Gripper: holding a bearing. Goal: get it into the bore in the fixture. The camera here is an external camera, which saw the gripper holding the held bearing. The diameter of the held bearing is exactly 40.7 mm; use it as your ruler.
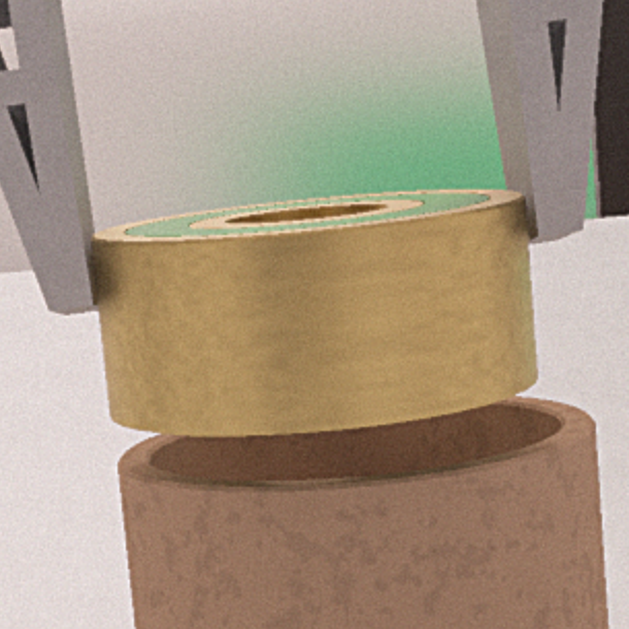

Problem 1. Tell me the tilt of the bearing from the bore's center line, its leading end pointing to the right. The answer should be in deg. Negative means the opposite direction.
0

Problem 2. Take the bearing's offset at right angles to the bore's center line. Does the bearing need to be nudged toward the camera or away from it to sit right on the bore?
Away from it

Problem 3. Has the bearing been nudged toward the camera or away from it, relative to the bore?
Toward it

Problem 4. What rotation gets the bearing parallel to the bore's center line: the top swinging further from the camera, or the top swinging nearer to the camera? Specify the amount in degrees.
0°

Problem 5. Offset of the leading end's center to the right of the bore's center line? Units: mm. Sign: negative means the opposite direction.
-2.7
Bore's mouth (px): (353, 435)
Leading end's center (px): (322, 394)
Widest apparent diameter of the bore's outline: 413 px
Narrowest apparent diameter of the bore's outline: 73 px
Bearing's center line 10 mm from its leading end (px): (313, 289)
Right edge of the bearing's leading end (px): (536, 374)
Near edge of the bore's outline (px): (358, 475)
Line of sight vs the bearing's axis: 81°
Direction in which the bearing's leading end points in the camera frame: [0.10, 0.98, 0.18]
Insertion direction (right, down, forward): [0.10, 0.98, 0.18]
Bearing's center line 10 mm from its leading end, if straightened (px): (313, 289)
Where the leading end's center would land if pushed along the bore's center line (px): (328, 458)
